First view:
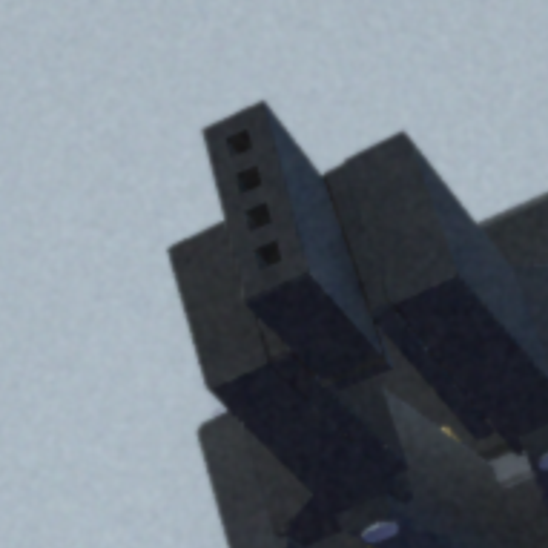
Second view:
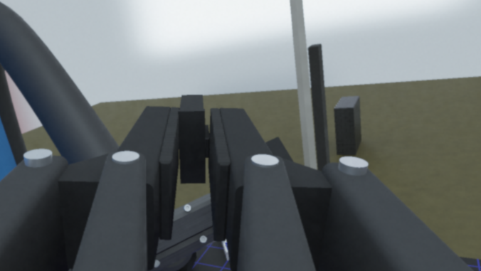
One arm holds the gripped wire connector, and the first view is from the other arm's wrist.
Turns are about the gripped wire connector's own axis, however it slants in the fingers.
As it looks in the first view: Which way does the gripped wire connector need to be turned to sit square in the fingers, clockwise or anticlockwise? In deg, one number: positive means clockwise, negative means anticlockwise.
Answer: -2.6

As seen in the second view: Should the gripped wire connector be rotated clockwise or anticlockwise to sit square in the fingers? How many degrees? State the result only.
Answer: 2.6° clockwise

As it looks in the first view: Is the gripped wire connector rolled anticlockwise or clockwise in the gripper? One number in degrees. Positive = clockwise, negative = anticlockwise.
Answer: 2.6
